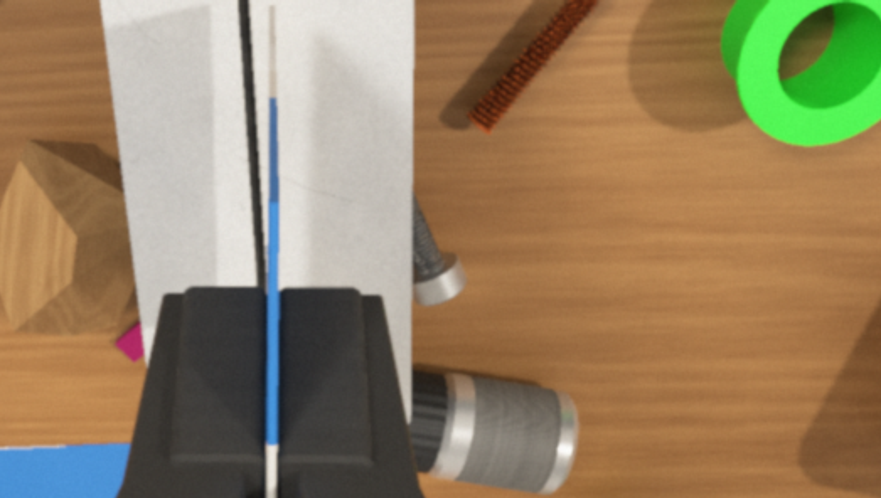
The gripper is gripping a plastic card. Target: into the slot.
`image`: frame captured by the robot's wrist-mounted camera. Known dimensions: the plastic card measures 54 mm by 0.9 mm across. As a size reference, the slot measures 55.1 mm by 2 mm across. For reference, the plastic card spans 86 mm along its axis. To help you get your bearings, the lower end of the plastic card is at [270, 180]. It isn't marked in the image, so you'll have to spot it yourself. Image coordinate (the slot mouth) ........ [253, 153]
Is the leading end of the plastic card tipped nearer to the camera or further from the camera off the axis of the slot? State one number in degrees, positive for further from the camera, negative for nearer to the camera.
0

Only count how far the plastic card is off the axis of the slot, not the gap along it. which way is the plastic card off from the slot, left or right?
right

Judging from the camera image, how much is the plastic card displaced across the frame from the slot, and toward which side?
3 mm toward the right

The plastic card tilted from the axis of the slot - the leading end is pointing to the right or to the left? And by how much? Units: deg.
0°

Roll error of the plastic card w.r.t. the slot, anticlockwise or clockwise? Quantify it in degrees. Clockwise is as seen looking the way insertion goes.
Clockwise, 4°

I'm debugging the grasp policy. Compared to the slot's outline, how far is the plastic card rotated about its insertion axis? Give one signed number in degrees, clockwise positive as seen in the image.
4°
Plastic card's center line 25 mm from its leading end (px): [270, 237]
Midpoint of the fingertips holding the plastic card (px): [271, 350]
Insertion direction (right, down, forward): [0.03, -0.50, 0.87]
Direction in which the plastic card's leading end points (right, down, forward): [0.02, -0.51, 0.86]
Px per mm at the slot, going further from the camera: 5.7
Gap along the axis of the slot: 14 mm
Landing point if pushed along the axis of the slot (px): [270, 154]
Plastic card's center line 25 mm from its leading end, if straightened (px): [269, 236]
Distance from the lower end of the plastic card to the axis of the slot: 3 mm
